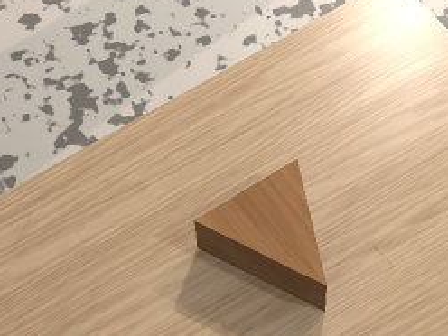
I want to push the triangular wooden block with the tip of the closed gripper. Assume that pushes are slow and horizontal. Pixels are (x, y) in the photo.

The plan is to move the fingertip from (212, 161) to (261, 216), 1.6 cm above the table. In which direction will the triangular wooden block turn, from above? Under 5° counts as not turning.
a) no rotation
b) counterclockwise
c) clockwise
a
